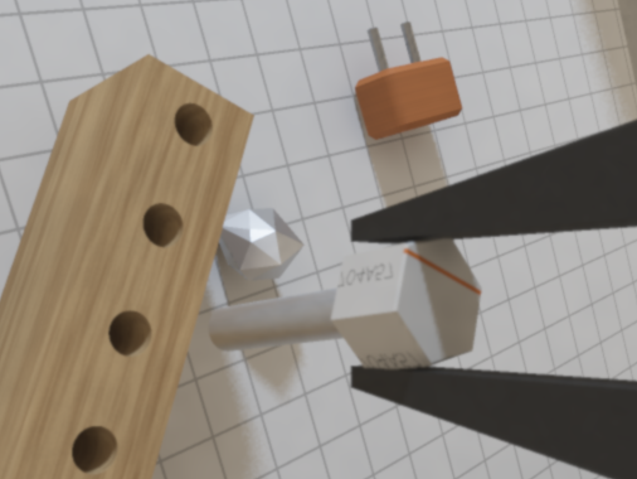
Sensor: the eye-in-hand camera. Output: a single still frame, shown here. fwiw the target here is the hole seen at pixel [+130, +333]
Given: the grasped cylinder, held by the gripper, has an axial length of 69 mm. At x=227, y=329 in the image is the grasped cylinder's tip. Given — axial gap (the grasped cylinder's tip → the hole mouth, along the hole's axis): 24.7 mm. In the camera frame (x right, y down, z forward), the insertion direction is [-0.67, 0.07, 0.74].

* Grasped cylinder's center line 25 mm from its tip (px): x=292, y=319
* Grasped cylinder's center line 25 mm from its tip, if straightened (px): x=287, y=323

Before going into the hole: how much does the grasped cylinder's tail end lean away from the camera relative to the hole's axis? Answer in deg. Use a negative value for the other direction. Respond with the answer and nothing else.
4
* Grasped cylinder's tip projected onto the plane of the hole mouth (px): x=177, y=333

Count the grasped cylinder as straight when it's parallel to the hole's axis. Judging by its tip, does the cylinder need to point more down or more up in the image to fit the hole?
up

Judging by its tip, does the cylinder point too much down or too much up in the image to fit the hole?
down

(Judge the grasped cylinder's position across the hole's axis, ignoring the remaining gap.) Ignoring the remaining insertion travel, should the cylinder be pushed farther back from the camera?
No.

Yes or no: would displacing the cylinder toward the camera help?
Yes
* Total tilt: 4°
